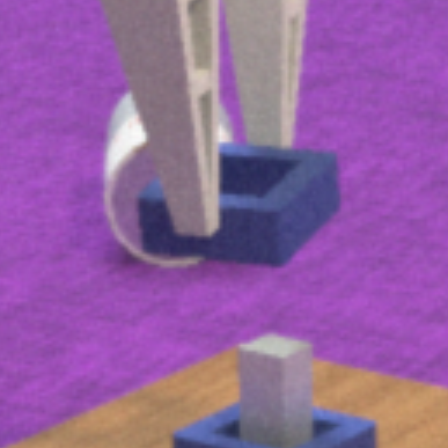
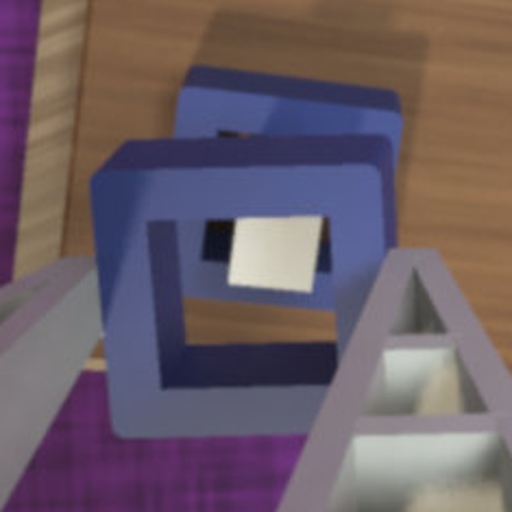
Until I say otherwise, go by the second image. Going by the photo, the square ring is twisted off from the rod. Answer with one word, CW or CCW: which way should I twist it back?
CW
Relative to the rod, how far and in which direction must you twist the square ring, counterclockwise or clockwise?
Twist it 11° clockwise.
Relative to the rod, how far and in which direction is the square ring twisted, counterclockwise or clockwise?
It's twisted 11° counterclockwise.
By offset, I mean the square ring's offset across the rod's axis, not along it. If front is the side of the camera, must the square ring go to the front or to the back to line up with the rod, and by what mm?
To the back, 5.9 mm.
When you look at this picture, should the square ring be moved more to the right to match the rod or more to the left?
right
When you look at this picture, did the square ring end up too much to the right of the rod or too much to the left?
left
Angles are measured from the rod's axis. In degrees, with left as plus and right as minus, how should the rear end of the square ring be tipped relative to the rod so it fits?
-8°
